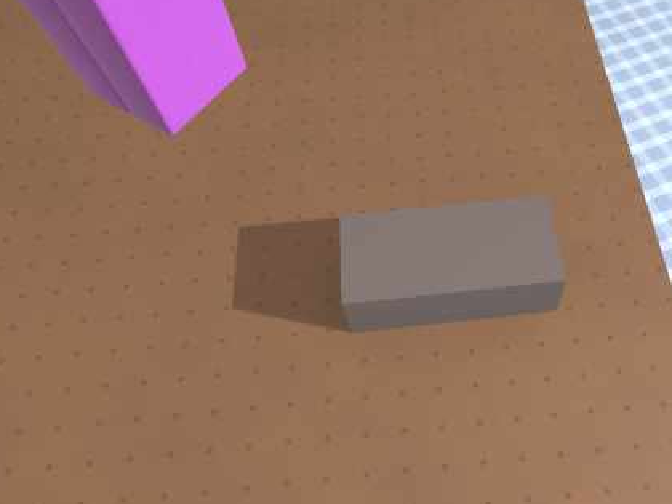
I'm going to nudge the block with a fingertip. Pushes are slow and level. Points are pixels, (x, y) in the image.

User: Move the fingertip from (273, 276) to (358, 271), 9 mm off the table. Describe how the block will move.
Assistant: It slides along with almost no turn.

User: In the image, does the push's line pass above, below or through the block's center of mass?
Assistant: Through it

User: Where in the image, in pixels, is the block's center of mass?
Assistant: (450, 264)
